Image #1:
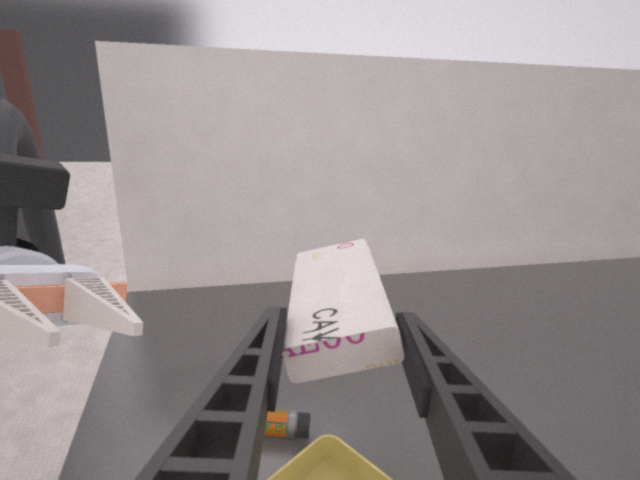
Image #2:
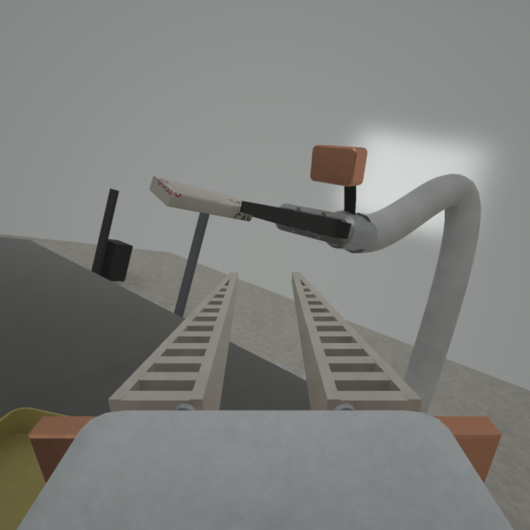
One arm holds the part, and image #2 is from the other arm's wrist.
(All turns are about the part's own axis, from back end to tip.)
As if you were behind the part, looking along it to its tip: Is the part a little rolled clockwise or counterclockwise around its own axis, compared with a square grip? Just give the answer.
counterclockwise
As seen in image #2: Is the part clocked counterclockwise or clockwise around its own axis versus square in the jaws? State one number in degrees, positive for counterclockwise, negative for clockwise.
-16
